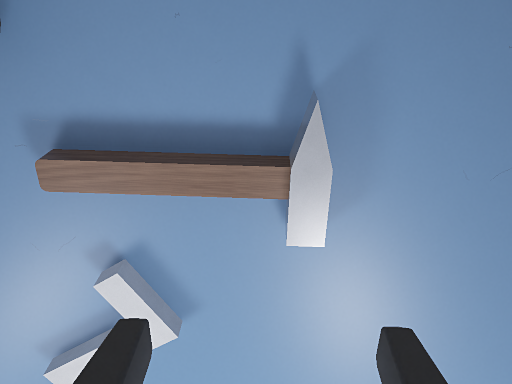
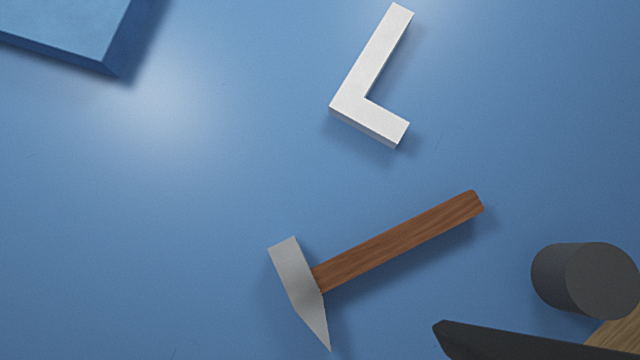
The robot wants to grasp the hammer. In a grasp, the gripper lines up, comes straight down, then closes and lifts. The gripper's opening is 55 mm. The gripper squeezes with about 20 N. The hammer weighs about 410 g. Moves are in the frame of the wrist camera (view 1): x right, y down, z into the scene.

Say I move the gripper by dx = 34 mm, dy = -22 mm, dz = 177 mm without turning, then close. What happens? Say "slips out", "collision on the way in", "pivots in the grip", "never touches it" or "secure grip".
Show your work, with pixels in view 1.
Open fingertips: (268, 210) and (349, 212)
Their height above the table: 8 mm
Way in: clear.
The fingers overlap it by 17 mm from their tips.
Width at the pads: 24 mm
Once gripped, the pads press on it head-on.
Weight: about 410 g
Center of mass: (294, 183), 24 mm horizontally from the middle of where it's gripped
The pads can hold that.
Answer: secure grip
